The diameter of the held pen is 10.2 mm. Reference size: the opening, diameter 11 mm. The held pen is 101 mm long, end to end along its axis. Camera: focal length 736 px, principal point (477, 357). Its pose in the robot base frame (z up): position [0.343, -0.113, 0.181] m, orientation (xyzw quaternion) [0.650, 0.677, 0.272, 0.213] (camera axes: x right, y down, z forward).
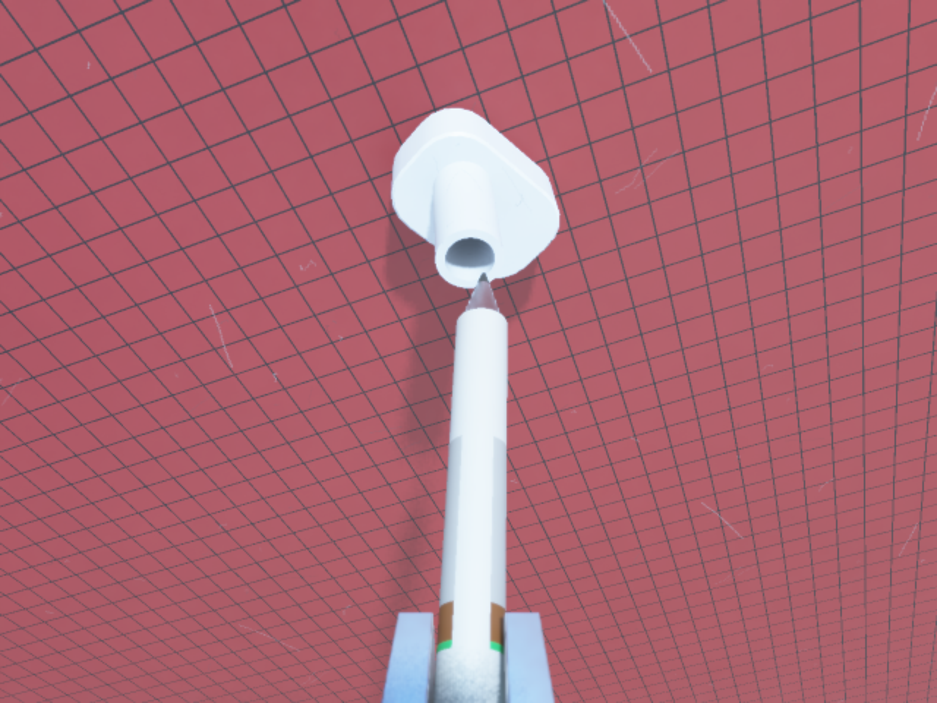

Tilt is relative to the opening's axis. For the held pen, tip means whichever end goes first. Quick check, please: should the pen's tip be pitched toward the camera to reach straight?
No

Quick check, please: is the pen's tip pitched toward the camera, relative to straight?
Yes

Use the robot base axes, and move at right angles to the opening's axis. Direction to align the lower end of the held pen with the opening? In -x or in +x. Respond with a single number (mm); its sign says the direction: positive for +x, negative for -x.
0.3

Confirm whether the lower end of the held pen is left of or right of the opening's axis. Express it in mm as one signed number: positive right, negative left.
2.5

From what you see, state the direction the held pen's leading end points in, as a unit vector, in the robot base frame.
[-0.22, 0.08, -0.97]

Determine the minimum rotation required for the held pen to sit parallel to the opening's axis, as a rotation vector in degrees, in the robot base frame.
[-5, -13, 0]

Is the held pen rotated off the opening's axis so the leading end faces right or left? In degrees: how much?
right, 6°

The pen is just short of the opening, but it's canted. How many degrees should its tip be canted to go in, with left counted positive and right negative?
+6°

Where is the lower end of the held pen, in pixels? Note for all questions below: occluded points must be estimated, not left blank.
(483, 274)

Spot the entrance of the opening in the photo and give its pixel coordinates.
(470, 259)

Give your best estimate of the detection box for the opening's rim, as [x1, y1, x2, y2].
[444, 237, 494, 280]

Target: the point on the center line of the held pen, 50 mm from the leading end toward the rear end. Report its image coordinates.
(476, 485)

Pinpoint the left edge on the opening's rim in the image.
(445, 262)

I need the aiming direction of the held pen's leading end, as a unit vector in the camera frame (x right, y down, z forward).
[0.03, -0.79, 0.61]

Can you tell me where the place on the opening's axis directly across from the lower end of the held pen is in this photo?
(471, 275)

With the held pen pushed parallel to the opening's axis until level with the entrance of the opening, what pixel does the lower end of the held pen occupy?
(481, 258)
